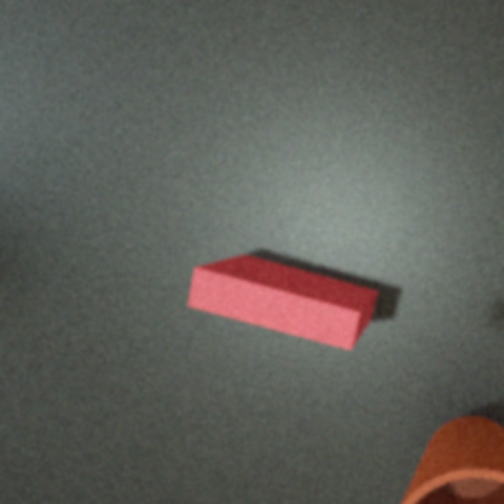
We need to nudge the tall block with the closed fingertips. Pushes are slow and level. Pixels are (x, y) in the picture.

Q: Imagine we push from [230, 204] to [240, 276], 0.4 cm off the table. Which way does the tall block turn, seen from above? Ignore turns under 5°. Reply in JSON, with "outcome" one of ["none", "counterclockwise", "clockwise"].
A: {"outcome": "counterclockwise"}
